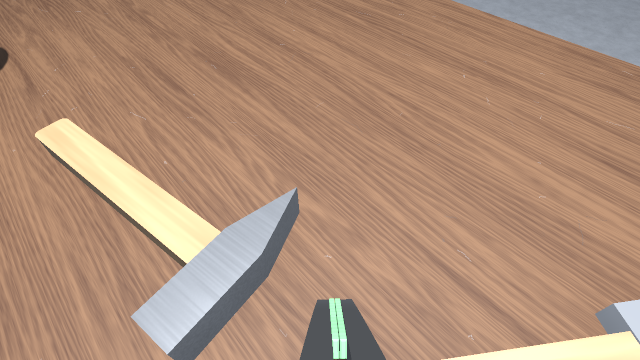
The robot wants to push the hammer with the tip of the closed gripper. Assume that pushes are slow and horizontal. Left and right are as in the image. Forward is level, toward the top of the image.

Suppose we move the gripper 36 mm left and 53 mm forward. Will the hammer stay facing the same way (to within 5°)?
No

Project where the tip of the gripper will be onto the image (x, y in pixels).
[264, 204]

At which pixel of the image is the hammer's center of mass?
[212, 265]

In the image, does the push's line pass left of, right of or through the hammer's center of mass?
Right of it

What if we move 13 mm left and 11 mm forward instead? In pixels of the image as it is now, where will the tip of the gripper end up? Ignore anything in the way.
[305, 282]

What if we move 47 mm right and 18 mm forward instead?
[434, 265]

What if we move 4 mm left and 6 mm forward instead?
[325, 292]
